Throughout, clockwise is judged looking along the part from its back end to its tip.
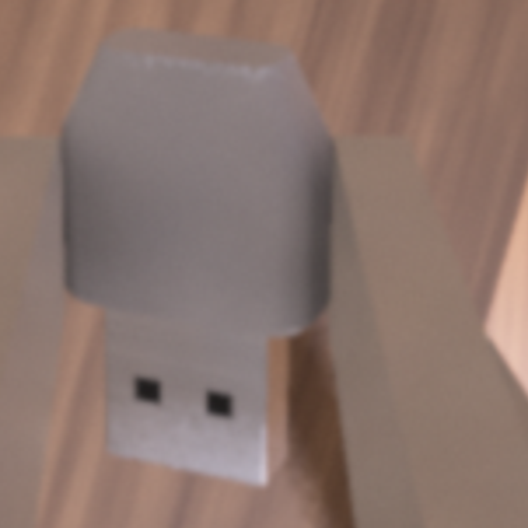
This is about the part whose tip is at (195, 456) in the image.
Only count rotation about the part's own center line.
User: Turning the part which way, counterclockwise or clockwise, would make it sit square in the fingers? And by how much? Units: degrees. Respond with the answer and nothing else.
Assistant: 23° counterclockwise
